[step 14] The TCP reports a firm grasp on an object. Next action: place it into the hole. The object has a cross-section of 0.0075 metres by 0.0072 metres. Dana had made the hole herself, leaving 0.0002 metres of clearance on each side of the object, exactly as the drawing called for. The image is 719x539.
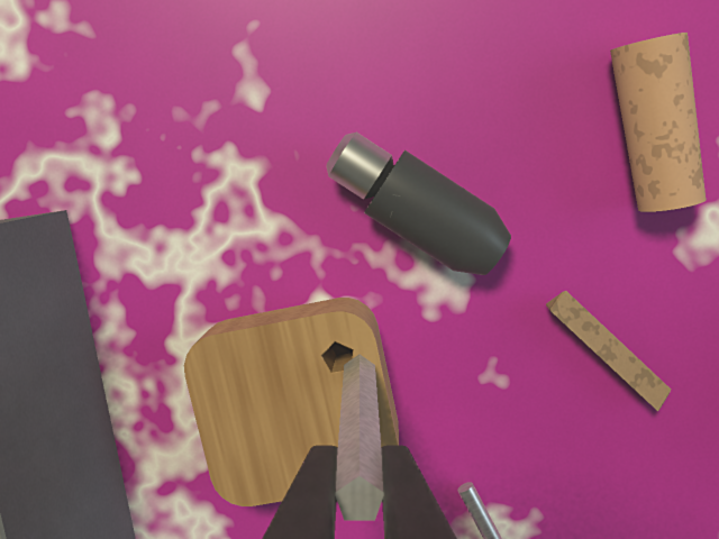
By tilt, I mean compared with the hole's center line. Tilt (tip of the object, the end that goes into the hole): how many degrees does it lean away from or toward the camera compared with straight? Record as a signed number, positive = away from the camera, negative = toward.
2°
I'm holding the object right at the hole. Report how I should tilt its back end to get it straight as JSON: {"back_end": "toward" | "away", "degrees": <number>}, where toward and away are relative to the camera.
{"back_end": "away", "degrees": 2}
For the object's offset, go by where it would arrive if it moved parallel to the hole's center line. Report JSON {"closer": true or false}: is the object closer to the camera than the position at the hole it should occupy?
{"closer": false}
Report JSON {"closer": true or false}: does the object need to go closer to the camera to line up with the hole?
{"closer": true}
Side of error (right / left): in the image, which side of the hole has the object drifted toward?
Right
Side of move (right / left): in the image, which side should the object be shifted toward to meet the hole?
Left
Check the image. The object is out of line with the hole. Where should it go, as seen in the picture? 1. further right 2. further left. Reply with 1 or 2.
2
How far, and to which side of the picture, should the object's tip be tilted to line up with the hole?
3° to the right
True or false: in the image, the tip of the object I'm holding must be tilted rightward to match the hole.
True
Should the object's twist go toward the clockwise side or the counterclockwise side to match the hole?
counterclockwise
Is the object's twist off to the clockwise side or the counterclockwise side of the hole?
clockwise
